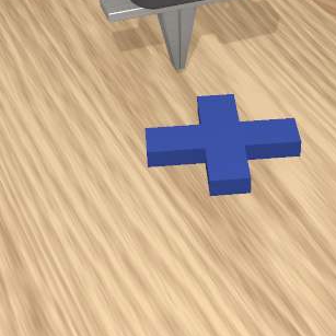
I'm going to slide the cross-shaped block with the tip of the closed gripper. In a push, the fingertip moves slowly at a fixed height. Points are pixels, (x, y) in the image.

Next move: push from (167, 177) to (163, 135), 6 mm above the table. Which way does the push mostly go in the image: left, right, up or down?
up

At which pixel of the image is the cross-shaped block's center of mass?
(222, 142)

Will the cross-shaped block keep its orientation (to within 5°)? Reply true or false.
false
